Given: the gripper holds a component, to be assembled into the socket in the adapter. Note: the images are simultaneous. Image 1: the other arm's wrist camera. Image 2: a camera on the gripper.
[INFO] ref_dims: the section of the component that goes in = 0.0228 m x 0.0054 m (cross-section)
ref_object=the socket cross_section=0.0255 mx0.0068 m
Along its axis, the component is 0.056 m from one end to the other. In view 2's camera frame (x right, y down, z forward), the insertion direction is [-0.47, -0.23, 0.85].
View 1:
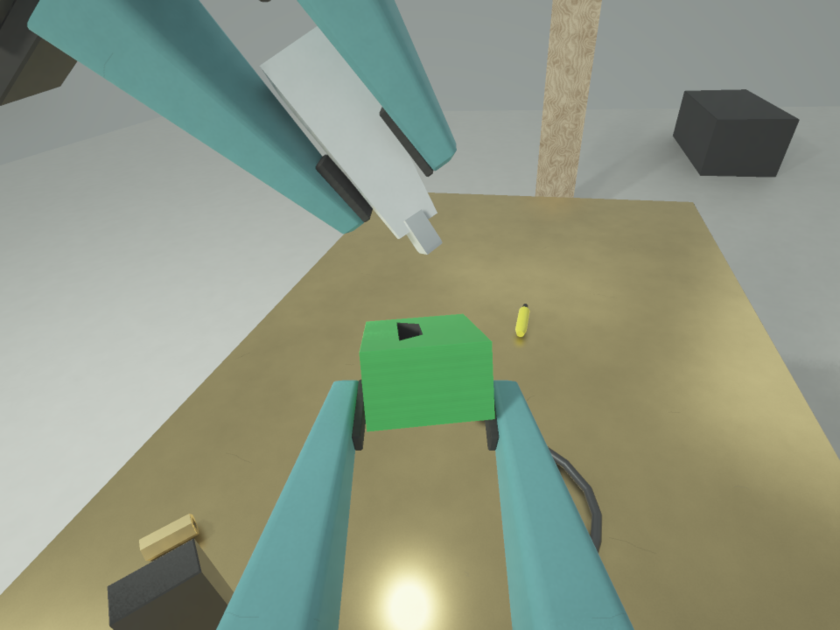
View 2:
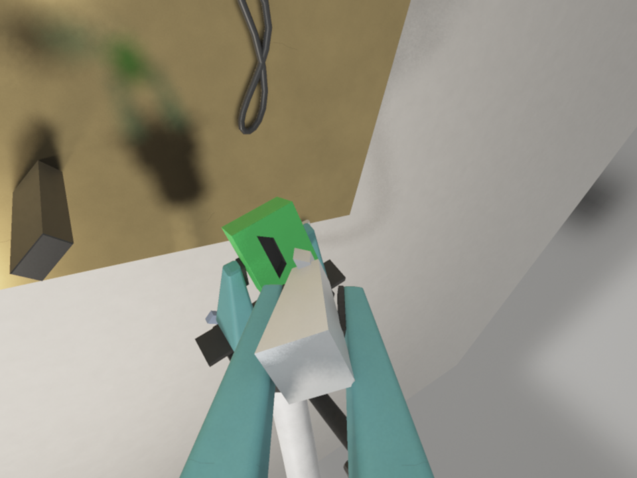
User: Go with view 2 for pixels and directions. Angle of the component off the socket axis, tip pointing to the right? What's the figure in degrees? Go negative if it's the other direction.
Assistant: 27
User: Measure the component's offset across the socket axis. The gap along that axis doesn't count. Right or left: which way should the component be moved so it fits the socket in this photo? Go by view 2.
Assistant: left
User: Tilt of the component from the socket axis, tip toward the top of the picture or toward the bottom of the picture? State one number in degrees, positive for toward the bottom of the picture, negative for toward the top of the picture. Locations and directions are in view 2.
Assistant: -12
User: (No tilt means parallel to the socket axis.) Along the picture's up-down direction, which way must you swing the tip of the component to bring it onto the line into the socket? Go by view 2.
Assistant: Downward
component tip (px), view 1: (431, 248)
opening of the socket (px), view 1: (409, 329)
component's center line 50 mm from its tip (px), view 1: (321, 81)
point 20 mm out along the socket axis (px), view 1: (404, 260)
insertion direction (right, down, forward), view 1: [0.07, 0.98, 0.19]
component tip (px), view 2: (311, 266)
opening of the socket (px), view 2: (274, 254)
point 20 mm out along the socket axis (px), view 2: (290, 266)
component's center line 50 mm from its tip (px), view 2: (307, 354)
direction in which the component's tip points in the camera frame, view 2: [-0.01, -0.45, 0.89]
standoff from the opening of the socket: 23 mm
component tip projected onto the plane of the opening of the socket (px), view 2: (290, 252)
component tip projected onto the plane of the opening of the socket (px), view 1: (436, 330)
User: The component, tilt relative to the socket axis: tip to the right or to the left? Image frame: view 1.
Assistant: right
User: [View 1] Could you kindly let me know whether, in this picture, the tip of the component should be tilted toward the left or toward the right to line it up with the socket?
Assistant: The tip should be tilted toward the left.
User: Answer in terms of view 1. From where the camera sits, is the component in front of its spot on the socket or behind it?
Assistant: in front
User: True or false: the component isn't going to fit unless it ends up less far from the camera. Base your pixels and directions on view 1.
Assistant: False
